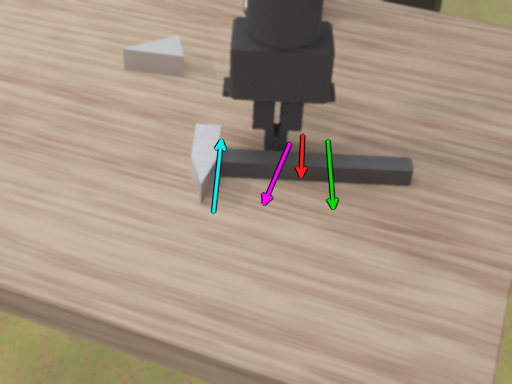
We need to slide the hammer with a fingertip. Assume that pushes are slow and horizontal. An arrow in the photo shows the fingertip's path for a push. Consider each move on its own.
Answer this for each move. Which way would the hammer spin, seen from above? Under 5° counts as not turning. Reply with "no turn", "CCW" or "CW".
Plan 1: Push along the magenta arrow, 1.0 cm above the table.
CW
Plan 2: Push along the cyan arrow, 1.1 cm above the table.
CCW
